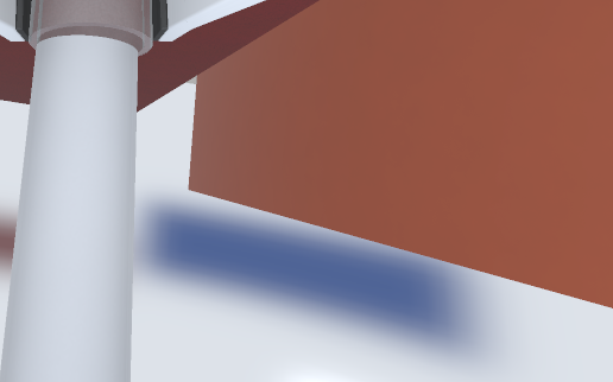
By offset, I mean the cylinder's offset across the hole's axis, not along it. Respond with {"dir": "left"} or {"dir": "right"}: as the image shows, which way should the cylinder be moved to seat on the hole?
{"dir": "right"}
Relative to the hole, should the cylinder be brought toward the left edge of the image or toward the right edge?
It should be brought toward the right edge.
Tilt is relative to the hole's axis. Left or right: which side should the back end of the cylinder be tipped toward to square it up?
Right
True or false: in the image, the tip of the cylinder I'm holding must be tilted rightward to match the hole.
False
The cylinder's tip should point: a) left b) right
a
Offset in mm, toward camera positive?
2.1 mm
